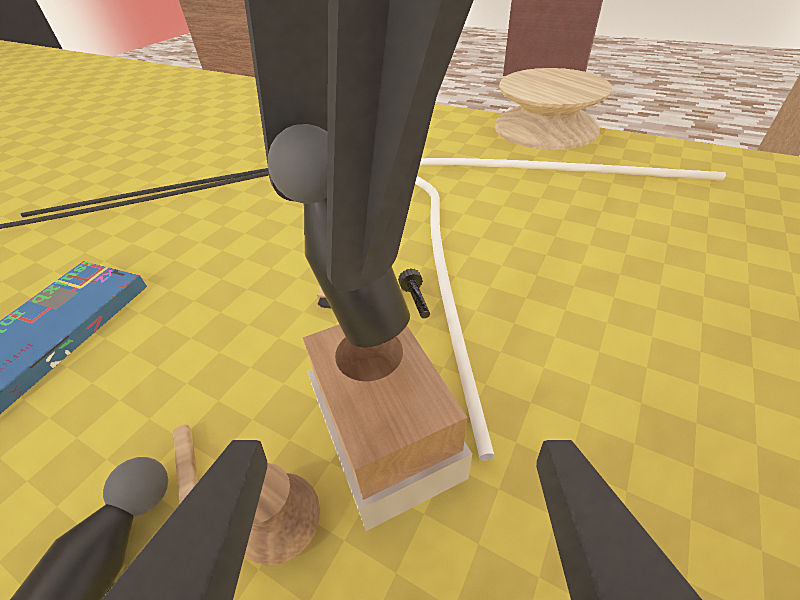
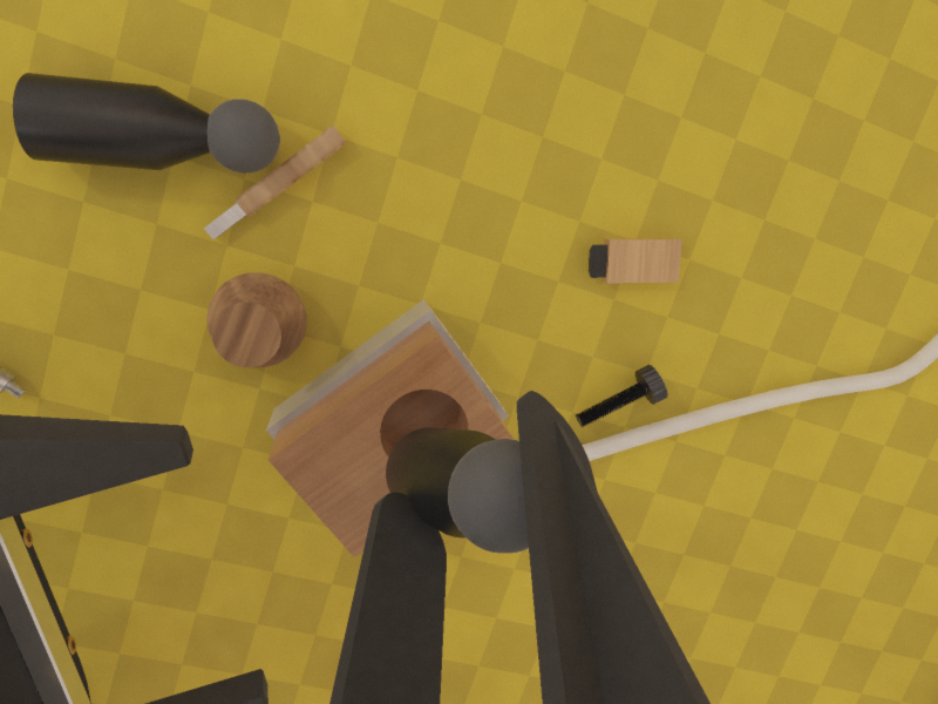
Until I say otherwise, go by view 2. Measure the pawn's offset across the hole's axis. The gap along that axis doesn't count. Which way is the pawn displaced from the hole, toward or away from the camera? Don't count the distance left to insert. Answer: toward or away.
away

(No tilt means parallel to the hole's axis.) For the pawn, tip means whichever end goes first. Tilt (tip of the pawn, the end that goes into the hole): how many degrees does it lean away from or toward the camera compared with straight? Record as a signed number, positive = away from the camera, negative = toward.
15.7°

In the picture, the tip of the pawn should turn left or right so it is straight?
right

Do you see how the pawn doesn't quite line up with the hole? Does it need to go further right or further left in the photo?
It needs to go further right.
